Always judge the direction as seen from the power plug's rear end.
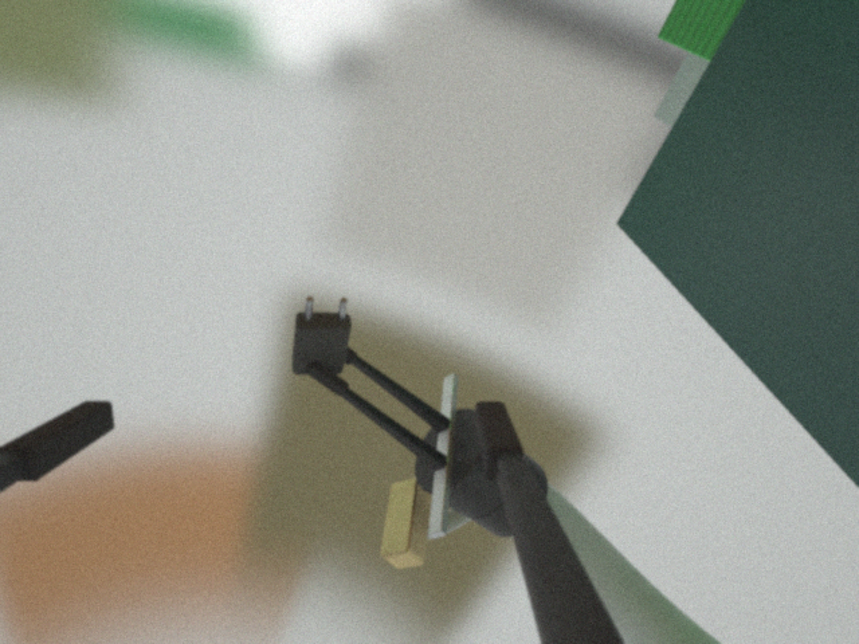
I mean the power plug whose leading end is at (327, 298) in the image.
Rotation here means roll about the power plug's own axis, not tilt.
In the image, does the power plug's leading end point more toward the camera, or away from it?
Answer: Toward
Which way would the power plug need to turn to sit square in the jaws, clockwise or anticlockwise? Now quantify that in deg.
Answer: Anticlockwise, 18°
